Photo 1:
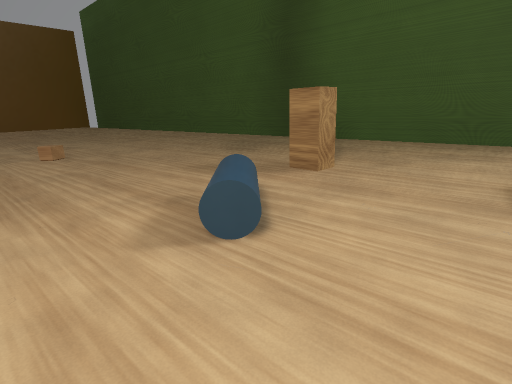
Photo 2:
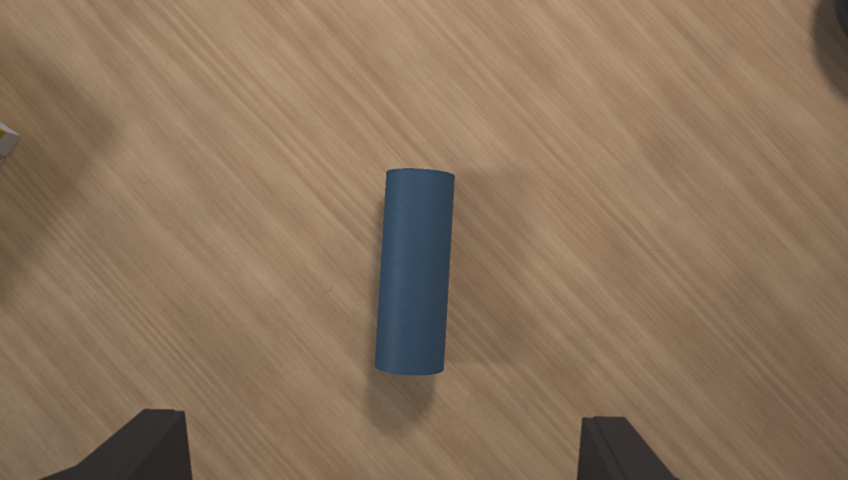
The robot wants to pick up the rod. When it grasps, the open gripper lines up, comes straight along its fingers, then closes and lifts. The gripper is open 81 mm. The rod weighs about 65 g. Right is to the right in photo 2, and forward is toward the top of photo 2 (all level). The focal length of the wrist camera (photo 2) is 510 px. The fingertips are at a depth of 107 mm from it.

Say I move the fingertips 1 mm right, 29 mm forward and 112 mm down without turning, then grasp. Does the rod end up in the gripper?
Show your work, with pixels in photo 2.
Open fingertips: (316, 284) and (504, 286)
Their height above the table: 33 mm
Way in: clear.
The fingers overlap it by 2 mm from their tips.
They meet a corner or a slope.
That's too steep for friction to hold.
Answer: No.

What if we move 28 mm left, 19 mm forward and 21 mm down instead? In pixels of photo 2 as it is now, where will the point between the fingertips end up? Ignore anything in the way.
(281, 347)

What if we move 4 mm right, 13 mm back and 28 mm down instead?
(408, 466)
